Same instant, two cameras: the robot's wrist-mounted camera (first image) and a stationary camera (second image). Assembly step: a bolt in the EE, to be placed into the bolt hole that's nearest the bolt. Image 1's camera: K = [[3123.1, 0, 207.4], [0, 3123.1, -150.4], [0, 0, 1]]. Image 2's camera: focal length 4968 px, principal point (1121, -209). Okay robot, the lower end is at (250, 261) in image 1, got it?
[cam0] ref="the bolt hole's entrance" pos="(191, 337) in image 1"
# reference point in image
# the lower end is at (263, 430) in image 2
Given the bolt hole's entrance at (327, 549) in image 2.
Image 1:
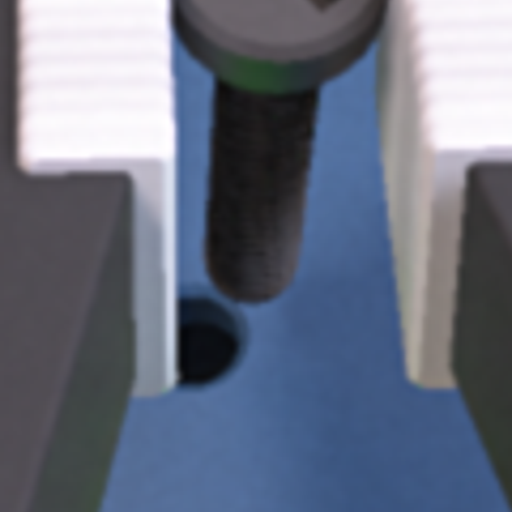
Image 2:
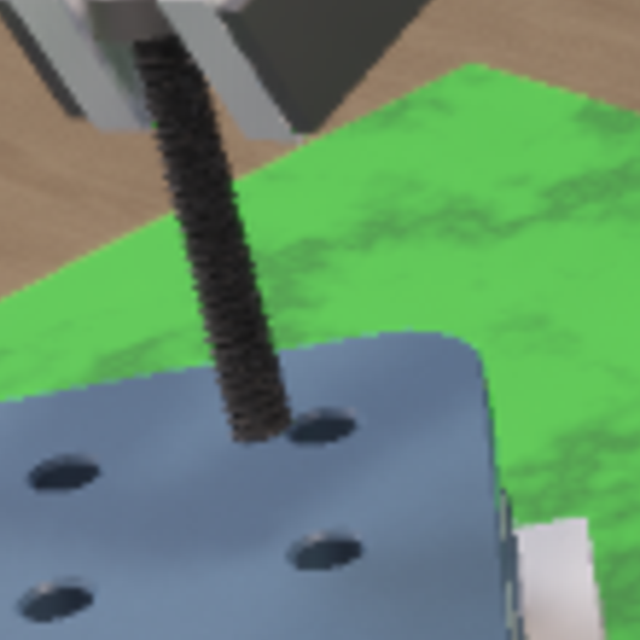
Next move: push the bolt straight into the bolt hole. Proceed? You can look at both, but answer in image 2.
Not yet. Swing the bolt's rear end 2° right and 5° closer to the camera, pivoting on its lower end. Move the bolt 3.5 mm right and 3.1 mm closer to the camera. Then push it straight in.
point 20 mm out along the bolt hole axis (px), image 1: (163, 217)
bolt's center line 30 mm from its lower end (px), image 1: (269, 63)
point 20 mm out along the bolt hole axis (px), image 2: (287, 350)
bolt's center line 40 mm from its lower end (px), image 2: (156, 10)
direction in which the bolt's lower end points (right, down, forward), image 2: [0.18, 0.94, 0.28]
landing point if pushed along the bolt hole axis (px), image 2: (285, 542)
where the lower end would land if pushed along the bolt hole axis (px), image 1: (262, 327)
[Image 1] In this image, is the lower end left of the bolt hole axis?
no
